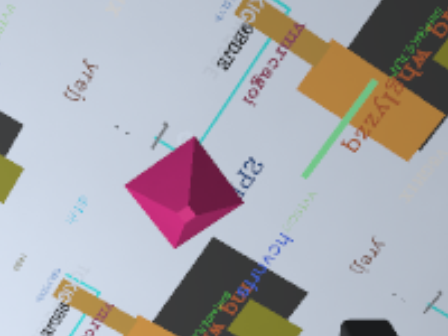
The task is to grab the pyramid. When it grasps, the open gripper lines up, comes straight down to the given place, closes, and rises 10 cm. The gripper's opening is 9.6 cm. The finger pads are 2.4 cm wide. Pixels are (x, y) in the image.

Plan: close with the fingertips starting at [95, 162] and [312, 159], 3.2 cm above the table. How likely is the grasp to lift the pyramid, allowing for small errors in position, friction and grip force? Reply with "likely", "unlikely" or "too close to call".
unlikely
